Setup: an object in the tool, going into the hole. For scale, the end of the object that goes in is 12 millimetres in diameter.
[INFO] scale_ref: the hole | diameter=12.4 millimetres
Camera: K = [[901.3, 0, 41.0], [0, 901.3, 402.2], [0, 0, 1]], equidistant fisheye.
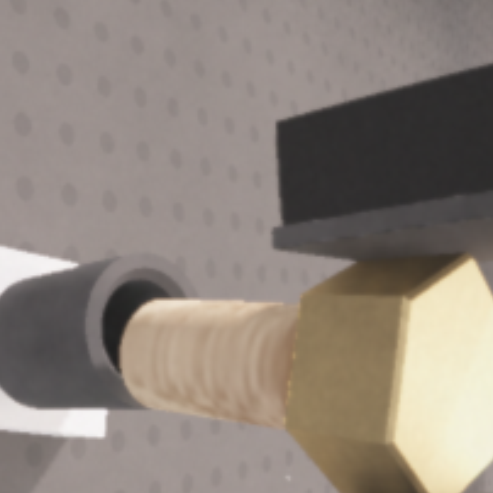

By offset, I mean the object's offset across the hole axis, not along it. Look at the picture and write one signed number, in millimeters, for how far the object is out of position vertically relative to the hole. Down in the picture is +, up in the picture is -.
+2.8 mm
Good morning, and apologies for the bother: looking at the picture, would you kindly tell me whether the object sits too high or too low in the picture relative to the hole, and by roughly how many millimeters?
Too low, by 2.8 mm
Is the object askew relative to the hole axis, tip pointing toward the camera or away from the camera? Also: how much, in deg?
Toward, 1°
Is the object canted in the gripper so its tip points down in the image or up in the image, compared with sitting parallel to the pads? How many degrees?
Up, 6°
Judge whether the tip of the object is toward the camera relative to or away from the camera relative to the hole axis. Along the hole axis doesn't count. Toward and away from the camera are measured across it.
Toward
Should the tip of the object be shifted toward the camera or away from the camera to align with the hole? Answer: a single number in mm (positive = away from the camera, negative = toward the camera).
2.6
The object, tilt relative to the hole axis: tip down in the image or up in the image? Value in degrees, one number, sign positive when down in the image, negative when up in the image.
-6
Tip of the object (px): (162, 354)
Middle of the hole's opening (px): (149, 330)
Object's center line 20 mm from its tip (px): (304, 368)
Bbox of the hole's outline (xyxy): [107, 277, 188, 383]
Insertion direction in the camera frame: [-0.55, 0.01, 0.84]
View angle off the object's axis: 42°
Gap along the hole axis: 4.9 mm
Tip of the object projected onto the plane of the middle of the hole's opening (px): (134, 356)
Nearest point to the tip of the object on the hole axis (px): (177, 327)
